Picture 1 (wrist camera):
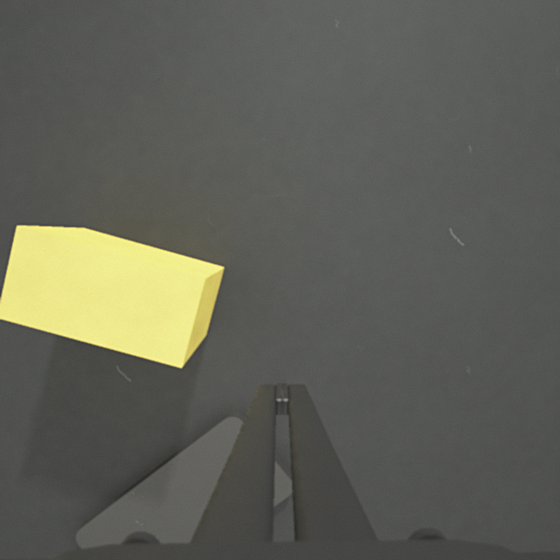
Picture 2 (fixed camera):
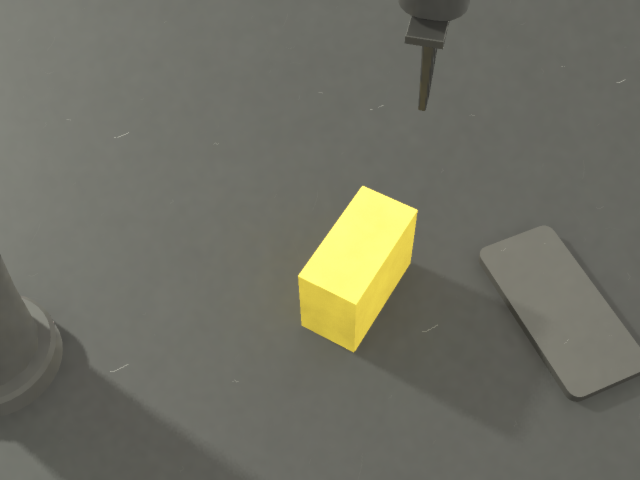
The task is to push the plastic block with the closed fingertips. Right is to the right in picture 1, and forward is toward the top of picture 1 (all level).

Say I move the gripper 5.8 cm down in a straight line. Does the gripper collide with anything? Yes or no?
No
